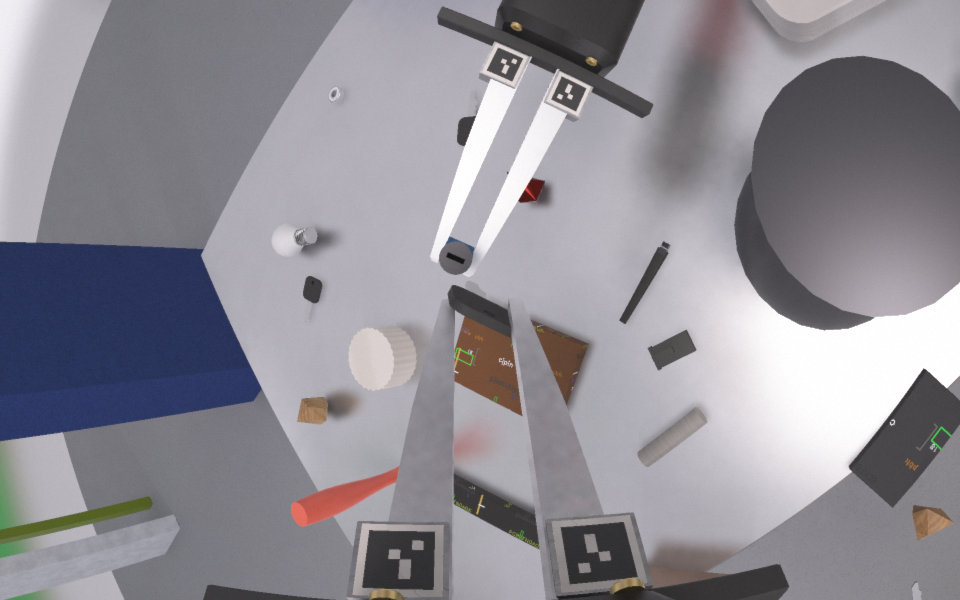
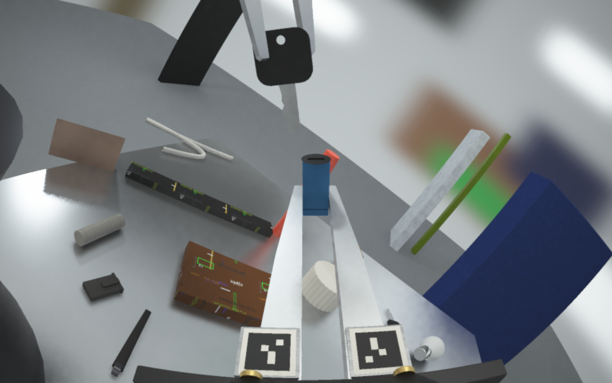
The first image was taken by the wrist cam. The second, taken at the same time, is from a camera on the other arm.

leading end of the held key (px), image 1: (473, 285)
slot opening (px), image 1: (455, 258)
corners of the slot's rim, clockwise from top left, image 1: (448, 251), (465, 259), (463, 264), (445, 256)
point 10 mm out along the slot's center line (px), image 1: (454, 262)
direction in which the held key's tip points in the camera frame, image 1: [-0.10, -0.27, 0.96]
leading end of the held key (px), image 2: (293, 133)
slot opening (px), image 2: (316, 159)
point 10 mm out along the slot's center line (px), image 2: (316, 137)
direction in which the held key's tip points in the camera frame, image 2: [0.11, 0.87, 0.48]
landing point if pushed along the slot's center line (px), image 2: (293, 155)
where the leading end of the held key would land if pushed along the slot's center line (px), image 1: (474, 279)
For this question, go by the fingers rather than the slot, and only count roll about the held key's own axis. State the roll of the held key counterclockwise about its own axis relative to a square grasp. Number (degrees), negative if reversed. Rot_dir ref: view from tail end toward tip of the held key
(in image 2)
-28
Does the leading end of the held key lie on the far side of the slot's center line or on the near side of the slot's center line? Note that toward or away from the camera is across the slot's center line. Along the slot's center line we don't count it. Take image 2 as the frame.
far side
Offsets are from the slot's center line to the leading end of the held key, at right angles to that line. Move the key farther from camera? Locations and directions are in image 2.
No
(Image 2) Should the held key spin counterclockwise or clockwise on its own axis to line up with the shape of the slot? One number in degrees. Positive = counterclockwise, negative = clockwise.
+4
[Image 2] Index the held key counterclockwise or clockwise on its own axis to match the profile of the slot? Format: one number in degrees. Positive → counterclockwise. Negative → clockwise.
+4
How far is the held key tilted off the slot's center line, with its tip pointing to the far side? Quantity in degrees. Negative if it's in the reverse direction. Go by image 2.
+1
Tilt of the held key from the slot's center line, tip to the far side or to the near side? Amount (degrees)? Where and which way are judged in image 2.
far side, 1 deg
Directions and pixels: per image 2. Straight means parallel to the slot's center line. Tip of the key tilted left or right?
Right
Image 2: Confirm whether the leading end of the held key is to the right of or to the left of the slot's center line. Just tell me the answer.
left
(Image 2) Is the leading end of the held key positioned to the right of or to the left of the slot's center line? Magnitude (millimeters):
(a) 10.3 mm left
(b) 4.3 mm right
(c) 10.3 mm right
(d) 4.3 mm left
a
